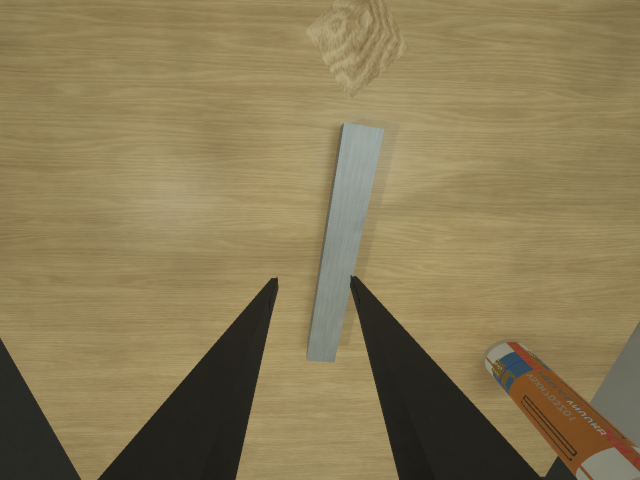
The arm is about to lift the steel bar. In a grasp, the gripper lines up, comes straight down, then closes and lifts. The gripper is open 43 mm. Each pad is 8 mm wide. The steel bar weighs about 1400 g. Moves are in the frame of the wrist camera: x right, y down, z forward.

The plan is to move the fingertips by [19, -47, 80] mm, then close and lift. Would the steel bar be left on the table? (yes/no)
yes

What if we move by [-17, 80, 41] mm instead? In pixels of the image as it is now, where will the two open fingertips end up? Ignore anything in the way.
[266, 377] and [321, 375]

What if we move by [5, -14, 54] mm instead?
[295, 254] and [347, 253]

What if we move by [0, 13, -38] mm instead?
[261, 330] and [361, 327]

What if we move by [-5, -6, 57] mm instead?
[284, 263] and [335, 262]
